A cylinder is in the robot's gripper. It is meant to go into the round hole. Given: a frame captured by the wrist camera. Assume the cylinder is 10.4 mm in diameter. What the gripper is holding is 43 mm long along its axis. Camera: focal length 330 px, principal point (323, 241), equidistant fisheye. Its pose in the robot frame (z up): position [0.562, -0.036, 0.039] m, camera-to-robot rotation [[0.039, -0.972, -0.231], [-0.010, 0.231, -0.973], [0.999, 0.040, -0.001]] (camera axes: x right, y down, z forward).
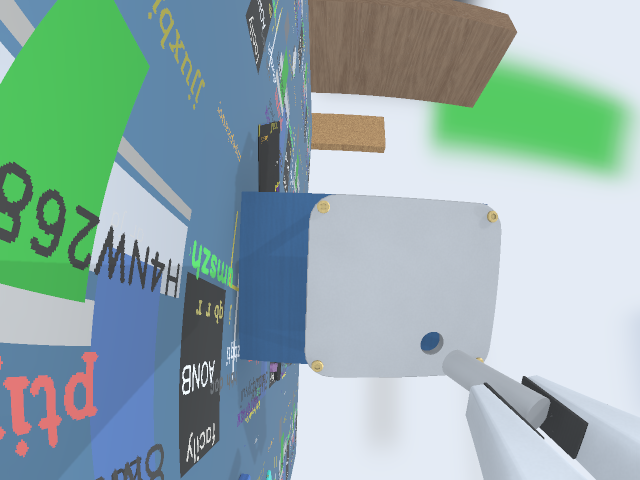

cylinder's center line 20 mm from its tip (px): (488, 384)

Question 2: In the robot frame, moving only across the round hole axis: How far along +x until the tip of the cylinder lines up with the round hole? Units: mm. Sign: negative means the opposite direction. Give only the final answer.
-0.7

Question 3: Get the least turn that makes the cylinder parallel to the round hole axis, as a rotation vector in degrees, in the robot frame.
[-13, 3, 0]
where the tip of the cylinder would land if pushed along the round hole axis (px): (433, 341)

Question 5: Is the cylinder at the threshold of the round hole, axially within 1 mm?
no
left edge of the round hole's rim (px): (420, 344)
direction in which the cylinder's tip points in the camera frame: [-0.22, -0.04, 0.97]
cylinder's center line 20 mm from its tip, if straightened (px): (476, 386)
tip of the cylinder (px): (454, 363)

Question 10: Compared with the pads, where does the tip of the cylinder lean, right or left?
left
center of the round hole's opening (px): (432, 343)

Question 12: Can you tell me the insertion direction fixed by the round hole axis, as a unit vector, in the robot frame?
[-0.20, -0.98, 0.00]

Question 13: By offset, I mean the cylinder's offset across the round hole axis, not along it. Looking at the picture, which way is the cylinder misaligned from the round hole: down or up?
Up

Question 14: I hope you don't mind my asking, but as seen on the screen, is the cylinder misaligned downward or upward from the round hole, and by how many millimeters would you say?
Upward, 0.7 mm
